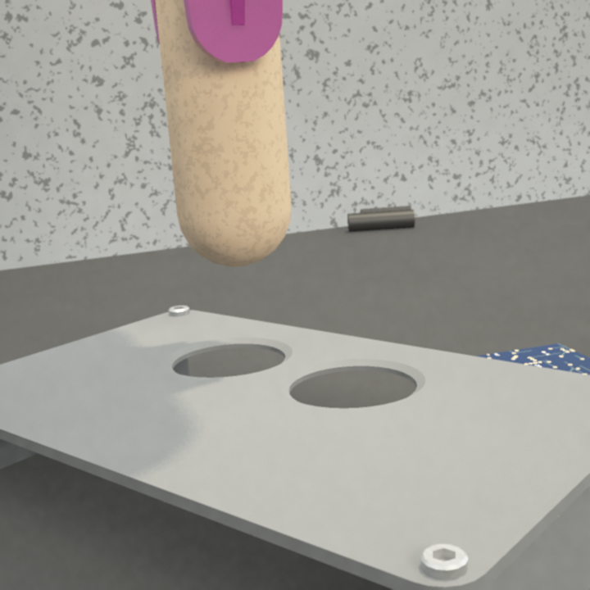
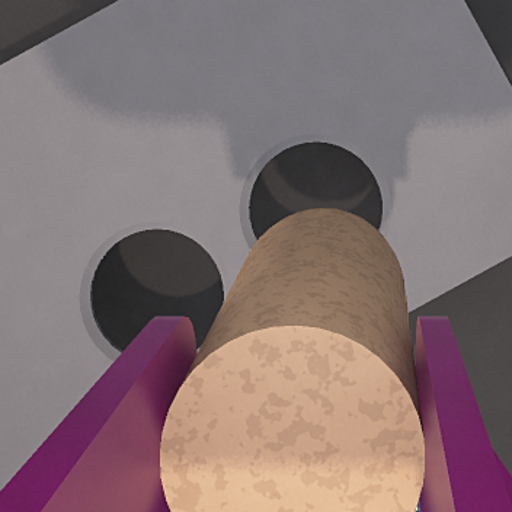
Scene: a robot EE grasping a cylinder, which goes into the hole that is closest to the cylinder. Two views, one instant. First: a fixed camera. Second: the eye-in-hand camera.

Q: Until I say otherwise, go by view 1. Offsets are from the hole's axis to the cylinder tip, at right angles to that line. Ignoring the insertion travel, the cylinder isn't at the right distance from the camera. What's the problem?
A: It's too far from the camera.
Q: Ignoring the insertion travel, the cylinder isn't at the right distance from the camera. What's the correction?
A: Bring it closer to the camera.
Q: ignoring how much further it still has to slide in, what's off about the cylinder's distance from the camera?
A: it's too far
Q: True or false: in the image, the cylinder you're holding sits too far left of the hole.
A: False
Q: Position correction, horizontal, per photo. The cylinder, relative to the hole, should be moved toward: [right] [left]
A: Left
